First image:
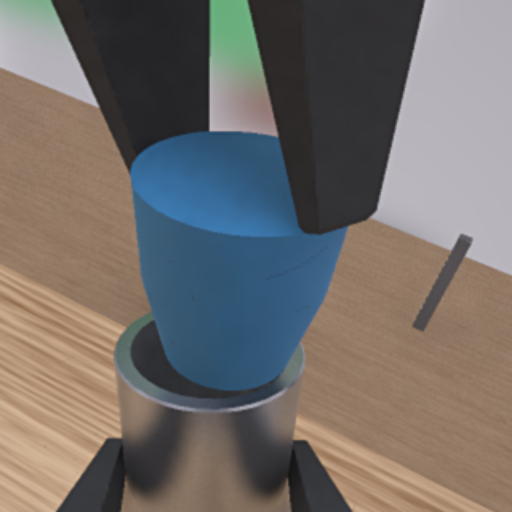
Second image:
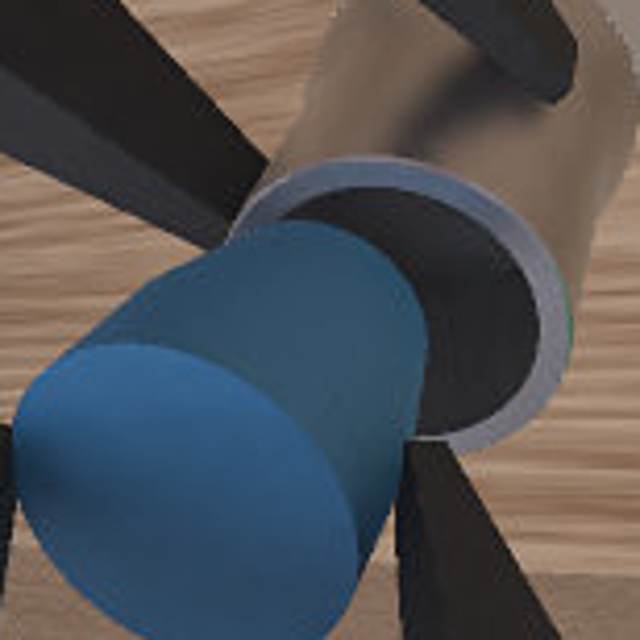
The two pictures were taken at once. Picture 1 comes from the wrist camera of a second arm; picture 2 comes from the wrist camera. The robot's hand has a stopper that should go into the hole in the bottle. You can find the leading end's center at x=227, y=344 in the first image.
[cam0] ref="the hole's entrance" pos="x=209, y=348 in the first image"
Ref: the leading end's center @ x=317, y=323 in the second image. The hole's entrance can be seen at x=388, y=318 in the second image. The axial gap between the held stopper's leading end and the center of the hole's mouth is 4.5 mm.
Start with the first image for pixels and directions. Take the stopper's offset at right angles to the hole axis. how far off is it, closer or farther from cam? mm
closer, 5.3 mm

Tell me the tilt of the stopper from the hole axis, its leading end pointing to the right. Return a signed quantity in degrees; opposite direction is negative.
-2

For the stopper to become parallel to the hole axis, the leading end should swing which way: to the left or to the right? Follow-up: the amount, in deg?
2 deg right

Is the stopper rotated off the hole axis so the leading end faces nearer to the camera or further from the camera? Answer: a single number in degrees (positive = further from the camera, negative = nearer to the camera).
7

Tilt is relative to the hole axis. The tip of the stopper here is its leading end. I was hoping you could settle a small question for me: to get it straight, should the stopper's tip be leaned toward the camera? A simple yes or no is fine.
Yes
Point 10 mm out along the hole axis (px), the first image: x=211, y=301
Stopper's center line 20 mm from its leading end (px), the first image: x=237, y=244
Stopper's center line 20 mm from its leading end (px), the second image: x=231, y=438
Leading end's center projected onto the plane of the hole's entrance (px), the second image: x=329, y=298
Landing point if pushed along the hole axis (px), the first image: x=226, y=365

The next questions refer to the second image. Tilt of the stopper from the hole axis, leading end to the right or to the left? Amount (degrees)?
7 deg right

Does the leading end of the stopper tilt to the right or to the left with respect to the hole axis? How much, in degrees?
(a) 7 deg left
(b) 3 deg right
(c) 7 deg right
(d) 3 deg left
c
